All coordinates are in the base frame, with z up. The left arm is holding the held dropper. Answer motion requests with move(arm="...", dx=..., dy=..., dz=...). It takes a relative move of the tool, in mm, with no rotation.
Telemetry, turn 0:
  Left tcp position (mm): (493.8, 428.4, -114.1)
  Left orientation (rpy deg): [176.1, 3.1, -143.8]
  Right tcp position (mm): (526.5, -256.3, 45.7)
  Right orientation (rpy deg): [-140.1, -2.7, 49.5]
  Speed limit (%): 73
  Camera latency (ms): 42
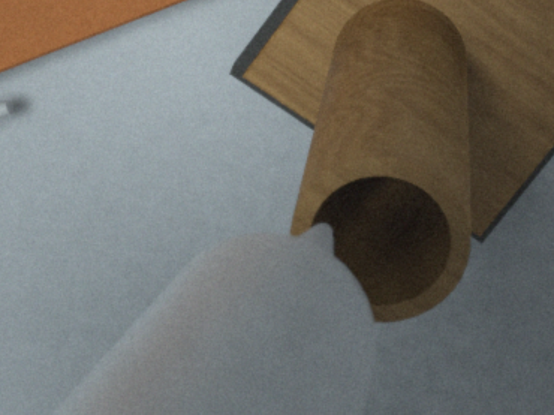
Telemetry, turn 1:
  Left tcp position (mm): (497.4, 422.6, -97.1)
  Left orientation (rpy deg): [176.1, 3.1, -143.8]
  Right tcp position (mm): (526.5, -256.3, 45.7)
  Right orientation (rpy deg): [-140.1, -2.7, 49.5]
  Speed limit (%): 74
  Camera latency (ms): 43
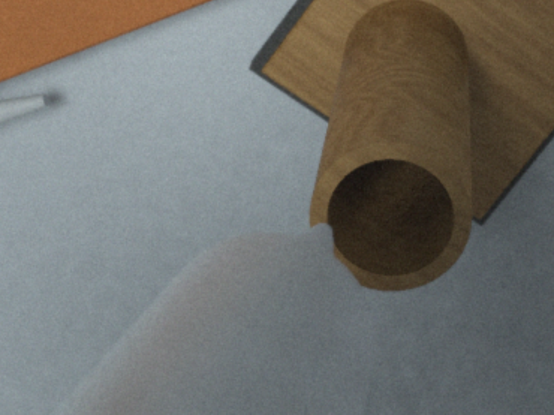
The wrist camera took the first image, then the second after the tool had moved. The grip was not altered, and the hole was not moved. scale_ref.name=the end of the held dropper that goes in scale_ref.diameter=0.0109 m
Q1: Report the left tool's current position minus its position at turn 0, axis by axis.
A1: (3.6, -5.8, 17.0)
